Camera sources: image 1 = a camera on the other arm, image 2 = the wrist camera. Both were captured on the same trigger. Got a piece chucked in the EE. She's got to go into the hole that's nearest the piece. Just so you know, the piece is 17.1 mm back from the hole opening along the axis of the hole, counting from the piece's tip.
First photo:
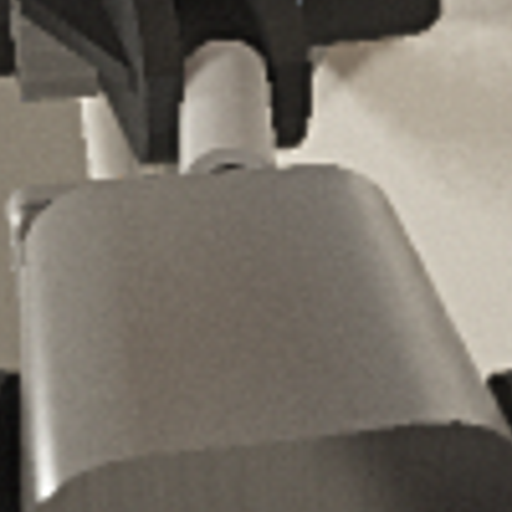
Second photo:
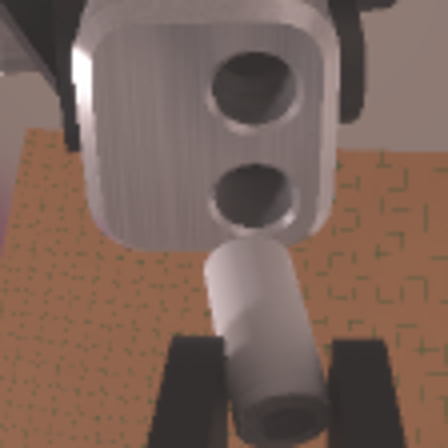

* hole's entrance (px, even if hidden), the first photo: (275, 252)
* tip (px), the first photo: (229, 186)
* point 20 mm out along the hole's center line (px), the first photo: (241, 149)
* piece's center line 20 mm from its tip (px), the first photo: (225, 85)
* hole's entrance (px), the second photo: (254, 200)
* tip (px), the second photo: (247, 267)
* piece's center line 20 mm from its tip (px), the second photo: (280, 404)
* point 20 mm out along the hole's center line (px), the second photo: (263, 300)
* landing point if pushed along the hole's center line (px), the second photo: (241, 184)
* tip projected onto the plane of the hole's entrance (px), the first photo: (256, 279)

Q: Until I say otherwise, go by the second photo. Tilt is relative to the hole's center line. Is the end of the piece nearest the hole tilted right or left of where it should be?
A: left

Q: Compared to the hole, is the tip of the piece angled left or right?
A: Left.

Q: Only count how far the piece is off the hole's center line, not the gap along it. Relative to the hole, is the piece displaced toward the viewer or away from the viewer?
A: Toward the viewer

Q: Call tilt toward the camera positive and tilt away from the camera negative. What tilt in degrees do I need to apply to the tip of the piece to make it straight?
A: -7°
